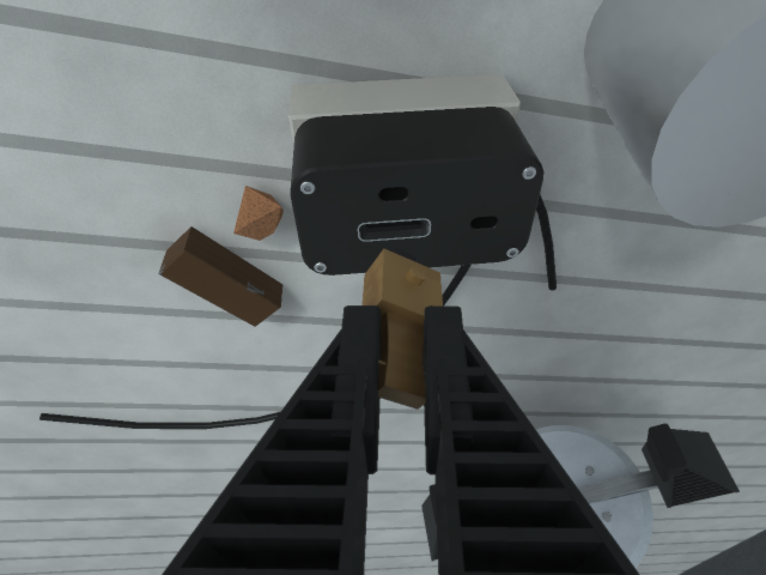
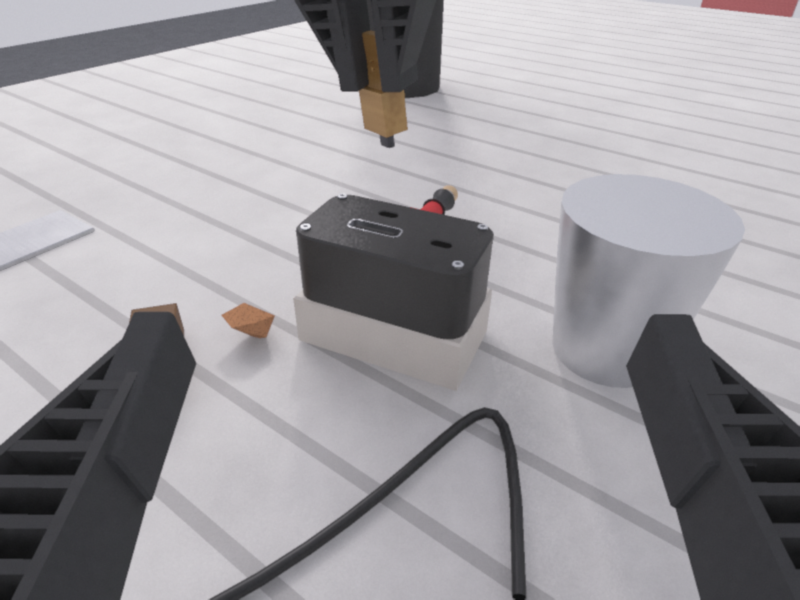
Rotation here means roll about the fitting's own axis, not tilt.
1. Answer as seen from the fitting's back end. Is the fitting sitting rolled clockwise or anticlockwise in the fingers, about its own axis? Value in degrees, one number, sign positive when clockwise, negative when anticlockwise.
+30.1
